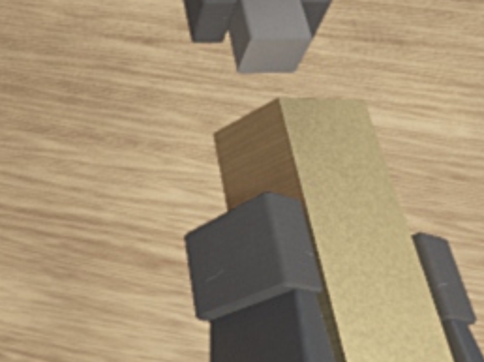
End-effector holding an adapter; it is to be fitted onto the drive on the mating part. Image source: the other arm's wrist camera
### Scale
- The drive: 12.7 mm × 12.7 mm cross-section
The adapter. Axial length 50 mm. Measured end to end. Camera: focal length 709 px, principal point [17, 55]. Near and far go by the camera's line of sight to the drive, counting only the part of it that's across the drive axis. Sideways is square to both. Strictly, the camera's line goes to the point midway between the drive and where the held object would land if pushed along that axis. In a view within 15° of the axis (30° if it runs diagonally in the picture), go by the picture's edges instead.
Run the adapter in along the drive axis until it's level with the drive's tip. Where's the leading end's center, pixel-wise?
[270, 51]
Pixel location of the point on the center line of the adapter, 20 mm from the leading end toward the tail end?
[318, 234]
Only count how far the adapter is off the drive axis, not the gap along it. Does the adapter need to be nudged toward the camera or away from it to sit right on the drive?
Away from it
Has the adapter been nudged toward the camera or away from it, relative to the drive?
Toward it
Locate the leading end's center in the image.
[291, 134]
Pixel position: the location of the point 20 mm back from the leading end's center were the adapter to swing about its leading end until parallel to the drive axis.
[318, 234]
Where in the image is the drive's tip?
[273, 56]
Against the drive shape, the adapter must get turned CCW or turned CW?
CCW
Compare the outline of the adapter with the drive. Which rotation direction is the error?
Clockwise
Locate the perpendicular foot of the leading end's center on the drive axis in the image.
[295, 139]
